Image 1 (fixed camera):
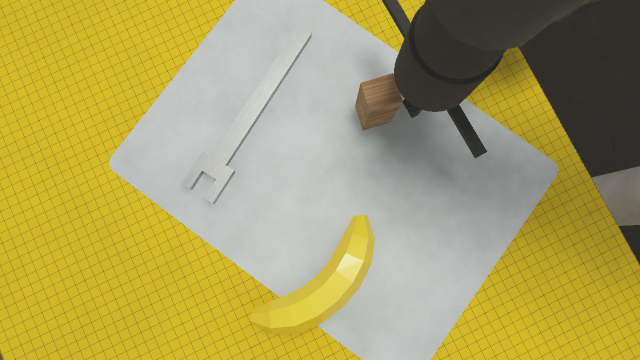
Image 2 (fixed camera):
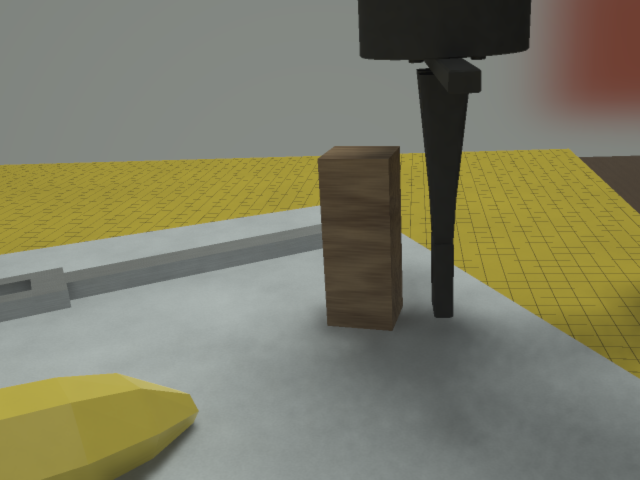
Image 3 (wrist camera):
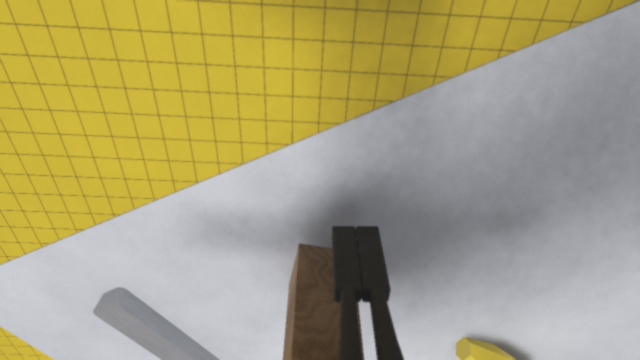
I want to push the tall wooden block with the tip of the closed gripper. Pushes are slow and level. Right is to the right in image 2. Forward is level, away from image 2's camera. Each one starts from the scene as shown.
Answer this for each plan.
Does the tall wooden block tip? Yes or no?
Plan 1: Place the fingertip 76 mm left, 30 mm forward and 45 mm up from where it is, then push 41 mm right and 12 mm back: Yes
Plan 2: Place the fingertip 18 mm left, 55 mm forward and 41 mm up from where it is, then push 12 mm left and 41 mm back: Yes
